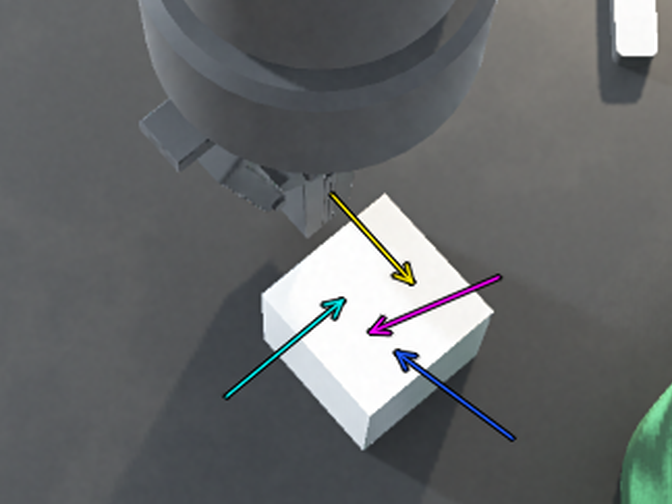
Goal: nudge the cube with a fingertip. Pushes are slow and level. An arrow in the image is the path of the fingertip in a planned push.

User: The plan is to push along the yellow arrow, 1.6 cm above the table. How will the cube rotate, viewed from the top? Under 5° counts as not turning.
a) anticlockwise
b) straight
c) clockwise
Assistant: c
